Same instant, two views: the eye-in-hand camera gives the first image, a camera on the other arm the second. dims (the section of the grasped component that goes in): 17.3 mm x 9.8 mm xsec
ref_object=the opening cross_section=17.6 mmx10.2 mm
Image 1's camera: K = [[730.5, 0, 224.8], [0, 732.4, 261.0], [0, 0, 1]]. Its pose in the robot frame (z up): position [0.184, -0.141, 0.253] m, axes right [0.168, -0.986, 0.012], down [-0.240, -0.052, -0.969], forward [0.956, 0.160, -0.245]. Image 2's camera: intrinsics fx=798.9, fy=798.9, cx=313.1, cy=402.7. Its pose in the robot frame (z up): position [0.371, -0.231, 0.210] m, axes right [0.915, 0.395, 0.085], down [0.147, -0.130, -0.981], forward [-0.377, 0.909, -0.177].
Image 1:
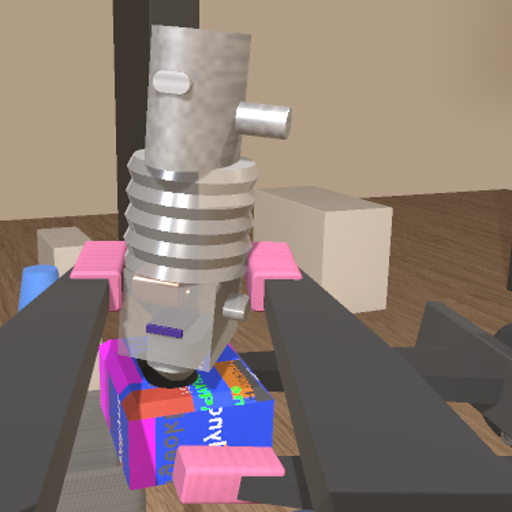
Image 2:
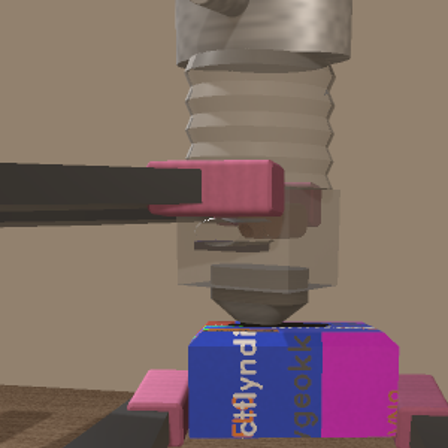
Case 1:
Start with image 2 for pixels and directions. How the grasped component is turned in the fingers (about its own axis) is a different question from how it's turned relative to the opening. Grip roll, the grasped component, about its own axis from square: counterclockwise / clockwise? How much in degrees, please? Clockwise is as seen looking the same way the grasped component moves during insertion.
17 degrees clockwise
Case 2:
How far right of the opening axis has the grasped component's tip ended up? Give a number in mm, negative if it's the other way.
-3
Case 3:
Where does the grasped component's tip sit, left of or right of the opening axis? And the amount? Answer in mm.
3 mm left
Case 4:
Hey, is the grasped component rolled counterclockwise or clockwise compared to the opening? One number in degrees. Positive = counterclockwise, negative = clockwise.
-33
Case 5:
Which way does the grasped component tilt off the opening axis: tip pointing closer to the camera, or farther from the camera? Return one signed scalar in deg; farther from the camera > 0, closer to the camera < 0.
4
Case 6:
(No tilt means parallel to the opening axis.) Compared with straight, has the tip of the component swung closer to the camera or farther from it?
farther
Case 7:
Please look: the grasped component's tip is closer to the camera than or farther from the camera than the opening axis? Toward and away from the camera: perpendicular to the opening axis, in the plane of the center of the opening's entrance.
Closer
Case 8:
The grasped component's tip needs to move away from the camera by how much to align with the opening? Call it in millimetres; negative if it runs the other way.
2
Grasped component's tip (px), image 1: [178, 371]
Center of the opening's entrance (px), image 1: [166, 367]
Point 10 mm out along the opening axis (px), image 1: [166, 319]
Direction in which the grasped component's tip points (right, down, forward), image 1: [-0.09, 0.95, 0.29]
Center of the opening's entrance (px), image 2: [279, 324]
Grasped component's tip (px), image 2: [259, 322]
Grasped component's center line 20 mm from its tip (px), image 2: [259, 199]
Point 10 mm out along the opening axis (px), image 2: [279, 265]
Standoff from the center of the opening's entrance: 1 mm
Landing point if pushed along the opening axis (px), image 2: [259, 325]
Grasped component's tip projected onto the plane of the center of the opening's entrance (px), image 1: [178, 374]
